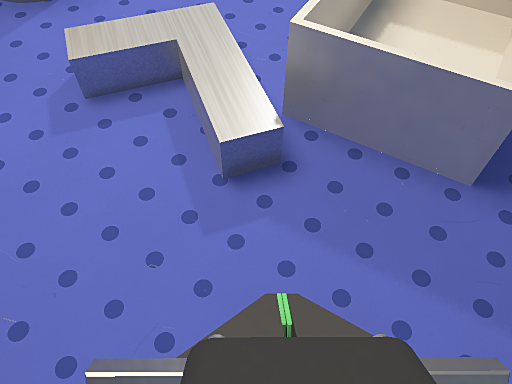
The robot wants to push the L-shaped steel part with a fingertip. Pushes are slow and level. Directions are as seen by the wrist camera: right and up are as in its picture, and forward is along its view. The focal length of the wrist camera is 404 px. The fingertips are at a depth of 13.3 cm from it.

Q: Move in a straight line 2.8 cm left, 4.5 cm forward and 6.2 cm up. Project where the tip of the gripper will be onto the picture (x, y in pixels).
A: [210, 133]

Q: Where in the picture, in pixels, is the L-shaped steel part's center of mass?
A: [185, 71]

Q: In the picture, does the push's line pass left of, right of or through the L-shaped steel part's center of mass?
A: Through it

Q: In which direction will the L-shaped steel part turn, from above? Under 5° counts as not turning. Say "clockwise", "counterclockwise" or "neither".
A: neither

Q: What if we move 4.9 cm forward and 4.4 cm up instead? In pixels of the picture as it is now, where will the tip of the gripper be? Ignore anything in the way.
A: [274, 175]

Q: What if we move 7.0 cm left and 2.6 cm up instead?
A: [69, 224]

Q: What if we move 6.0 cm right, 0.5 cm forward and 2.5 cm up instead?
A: [454, 225]
